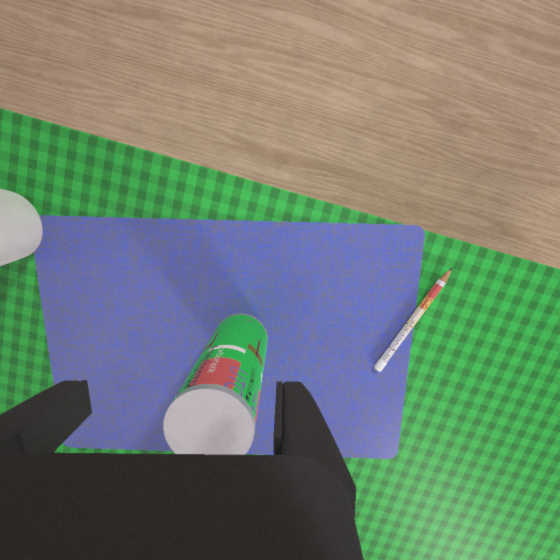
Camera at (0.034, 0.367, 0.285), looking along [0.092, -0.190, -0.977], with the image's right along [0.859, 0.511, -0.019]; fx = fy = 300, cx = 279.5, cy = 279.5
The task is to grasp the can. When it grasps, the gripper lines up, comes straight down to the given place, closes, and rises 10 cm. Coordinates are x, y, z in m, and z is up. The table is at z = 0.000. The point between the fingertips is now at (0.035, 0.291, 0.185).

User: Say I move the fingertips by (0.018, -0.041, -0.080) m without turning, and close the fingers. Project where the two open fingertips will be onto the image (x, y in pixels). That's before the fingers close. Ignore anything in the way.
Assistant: (167, 385) and (271, 385)

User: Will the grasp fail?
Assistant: No
